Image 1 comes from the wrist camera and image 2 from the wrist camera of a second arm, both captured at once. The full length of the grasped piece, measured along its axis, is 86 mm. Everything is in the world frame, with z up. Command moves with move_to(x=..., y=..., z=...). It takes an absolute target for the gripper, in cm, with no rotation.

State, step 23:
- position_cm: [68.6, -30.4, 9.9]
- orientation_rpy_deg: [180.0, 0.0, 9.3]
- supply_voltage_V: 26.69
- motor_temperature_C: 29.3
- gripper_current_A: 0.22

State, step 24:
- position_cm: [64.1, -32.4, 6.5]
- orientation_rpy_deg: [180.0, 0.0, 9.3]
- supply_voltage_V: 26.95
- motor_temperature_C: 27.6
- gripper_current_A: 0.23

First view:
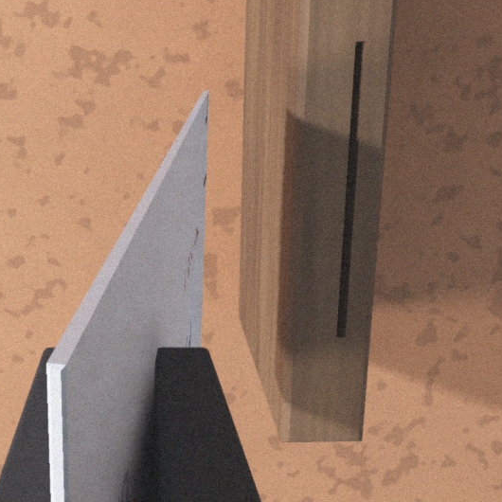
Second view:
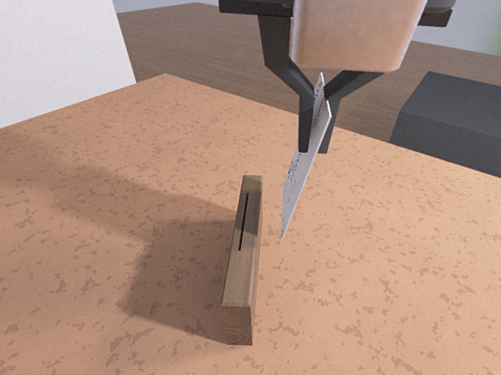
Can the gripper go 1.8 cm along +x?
move_to(x=65.9, y=-32.4, z=6.5)
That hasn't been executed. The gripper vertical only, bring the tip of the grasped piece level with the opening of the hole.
move_to(x=64.1, y=-32.4, z=6.2)
